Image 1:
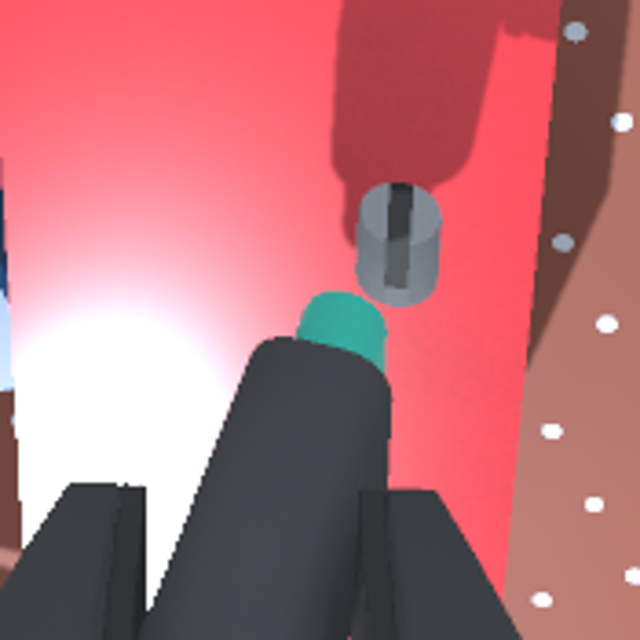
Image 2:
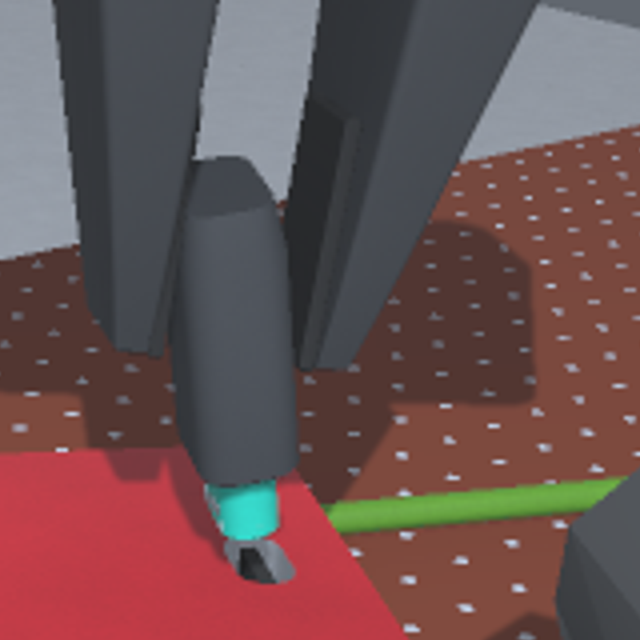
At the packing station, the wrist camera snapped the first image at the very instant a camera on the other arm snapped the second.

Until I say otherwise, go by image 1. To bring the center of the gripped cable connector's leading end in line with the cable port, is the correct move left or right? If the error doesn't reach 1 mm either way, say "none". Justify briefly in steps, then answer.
Tip at (345, 348), cable port at (398, 245)
Gap along the axis ≈ 9.1 mm
Pushed straight in, it lands at (352, 283)
Its miss has a component of 41.9 px left
Scale that way ≈ 10.2 px/mm
Offset = 41.9 / 10.2 = 4.1 mm
Answer: Right
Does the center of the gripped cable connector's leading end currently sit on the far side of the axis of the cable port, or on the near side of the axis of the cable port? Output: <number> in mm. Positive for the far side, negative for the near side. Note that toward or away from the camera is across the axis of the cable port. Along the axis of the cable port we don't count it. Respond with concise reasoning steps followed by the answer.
Image 1: tip at (345, 348), cable port at (398, 245)
Image 2: tip at (242, 513), cable port at (258, 559)
Let g be the gap along the axis, d the offset away from image 1's camera, and s the offset to the right in image 1
s ≈ -4.1 mm
In image 1 it looks 9.7 mm out along the axis: 0.63 g + 0.78 d + 0.02 s = 9.7
In image 2 it looks 5.8 mm out along the axis: 0.91 g - 0.4 d + 0.11 s = 5.8
Solving: g = 9.1 mm, d = 5.2 mm
Answer: 5.2
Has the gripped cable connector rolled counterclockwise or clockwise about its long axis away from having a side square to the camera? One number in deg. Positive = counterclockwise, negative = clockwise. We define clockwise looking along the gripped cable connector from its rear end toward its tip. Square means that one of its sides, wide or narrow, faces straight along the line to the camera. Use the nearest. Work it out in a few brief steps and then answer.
Across its tip, its midline runs from (305, 339) to (386, 358)
Square to the camera, that would run from (306, 333) to (385, 364)
So it's rolled about 12° counterclockwise
Answer: 12
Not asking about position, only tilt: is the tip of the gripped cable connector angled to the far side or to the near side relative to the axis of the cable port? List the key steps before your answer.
If it were straight, the gripped cable connector would be seen about 42° from end-on
It's seen about 47° from end-on
Its rear end leans 47 - 42 = 5° to the far side, so its tip points to the near side
Answer: Near side
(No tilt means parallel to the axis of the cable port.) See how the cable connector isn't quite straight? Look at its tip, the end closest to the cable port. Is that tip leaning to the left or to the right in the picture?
Right
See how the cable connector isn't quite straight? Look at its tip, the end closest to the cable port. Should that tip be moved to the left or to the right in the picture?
Left
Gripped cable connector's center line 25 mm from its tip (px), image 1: (270, 579)
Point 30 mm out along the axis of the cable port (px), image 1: (381, 490)
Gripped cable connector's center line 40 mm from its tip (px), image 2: (218, 211)
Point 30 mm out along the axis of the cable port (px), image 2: (277, 341)
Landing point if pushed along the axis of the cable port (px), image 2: (237, 577)
